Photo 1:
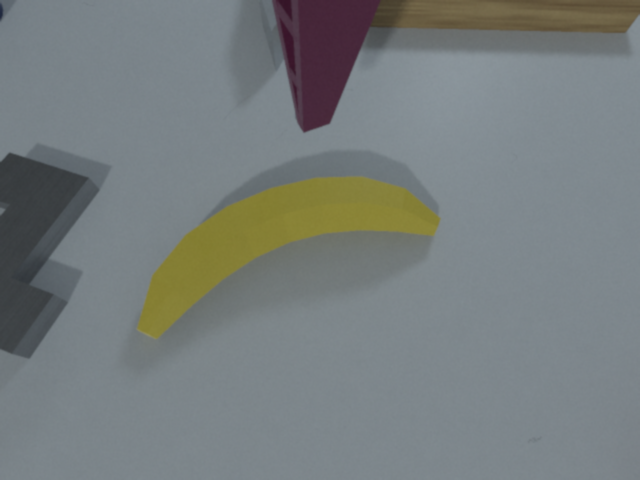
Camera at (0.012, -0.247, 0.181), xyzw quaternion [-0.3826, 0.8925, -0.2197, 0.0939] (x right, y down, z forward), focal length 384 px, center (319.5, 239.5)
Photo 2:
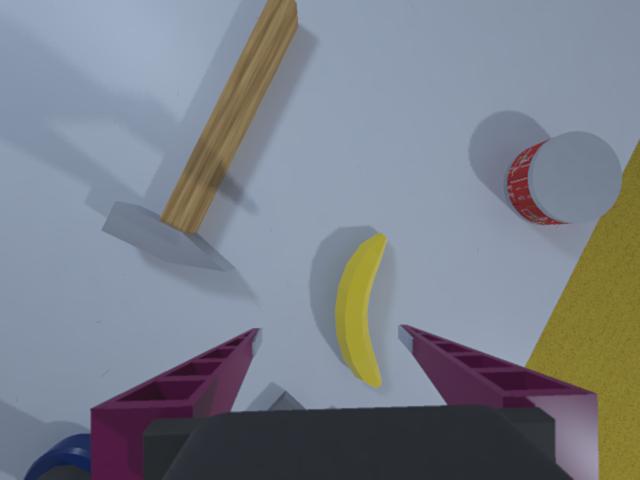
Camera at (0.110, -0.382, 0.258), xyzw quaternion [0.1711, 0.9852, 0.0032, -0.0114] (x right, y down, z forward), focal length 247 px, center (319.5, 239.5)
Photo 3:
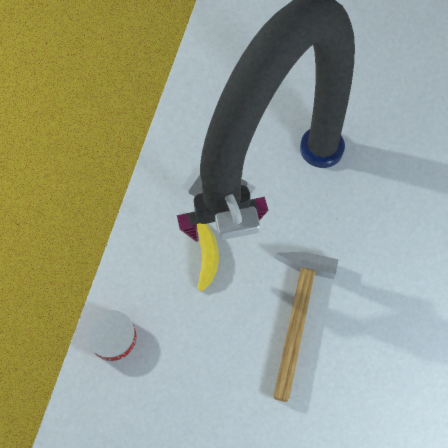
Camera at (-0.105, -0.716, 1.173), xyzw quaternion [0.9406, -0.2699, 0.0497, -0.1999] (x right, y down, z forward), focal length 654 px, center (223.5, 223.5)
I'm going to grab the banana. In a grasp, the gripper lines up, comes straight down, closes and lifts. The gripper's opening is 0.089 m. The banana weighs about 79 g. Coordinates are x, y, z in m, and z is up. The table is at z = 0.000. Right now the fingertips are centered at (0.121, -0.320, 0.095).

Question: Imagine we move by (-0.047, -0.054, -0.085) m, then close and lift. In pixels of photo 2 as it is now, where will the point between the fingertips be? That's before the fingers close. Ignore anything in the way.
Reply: (350, 234)

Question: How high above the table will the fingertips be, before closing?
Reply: 0.010 m

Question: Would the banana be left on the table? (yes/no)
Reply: yes

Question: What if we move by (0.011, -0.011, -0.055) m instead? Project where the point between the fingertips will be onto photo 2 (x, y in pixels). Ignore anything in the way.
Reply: (310, 301)

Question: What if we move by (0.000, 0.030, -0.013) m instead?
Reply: (343, 365)

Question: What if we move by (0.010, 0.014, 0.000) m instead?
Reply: (323, 358)

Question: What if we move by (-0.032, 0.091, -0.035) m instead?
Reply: (402, 408)

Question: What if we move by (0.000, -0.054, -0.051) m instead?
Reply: (305, 252)

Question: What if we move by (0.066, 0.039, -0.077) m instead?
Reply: (274, 364)

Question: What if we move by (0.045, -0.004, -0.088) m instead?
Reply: (281, 311)

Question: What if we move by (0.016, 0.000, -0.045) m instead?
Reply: (308, 319)
